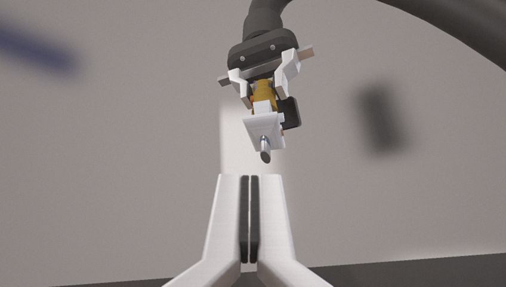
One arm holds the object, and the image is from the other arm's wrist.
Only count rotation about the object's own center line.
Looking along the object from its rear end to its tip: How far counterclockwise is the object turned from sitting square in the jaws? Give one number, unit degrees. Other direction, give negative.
10
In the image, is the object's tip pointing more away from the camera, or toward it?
toward
